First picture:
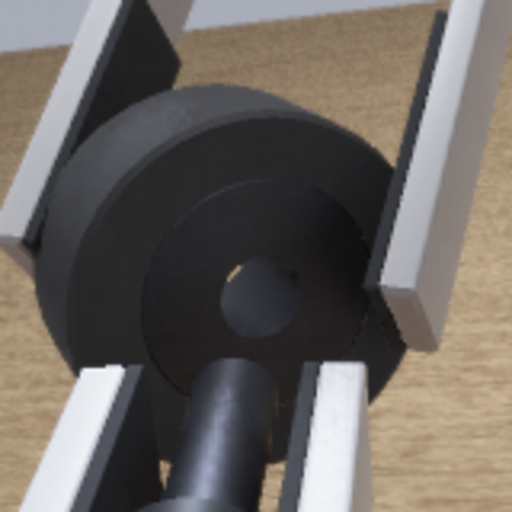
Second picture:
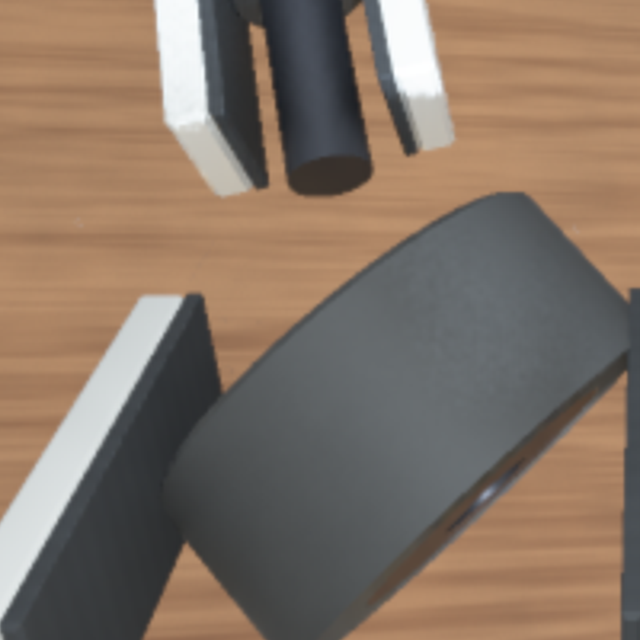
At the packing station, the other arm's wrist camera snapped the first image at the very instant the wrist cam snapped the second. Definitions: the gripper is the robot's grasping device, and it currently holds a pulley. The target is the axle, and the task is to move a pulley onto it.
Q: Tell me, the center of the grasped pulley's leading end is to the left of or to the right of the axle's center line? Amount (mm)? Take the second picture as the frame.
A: 0.3 mm left

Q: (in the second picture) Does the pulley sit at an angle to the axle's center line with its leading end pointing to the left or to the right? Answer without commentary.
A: Left

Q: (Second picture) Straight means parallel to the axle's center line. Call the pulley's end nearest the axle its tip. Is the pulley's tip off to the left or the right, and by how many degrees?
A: The left, 29°

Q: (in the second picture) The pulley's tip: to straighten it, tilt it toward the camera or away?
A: Away, by 8°.

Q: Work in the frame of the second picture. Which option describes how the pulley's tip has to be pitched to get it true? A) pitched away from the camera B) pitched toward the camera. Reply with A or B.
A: A
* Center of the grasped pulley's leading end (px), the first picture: (261, 297)
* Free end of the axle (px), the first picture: (236, 393)
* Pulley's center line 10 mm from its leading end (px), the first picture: (233, 272)
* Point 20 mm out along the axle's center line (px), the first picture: (259, 290)
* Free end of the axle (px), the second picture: (330, 176)
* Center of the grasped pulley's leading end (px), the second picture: (355, 343)
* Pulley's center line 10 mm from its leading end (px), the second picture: (421, 420)
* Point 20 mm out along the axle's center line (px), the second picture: (361, 353)
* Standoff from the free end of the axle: 18.9 mm
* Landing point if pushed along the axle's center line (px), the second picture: (327, 178)
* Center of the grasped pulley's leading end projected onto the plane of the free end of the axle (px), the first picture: (239, 394)
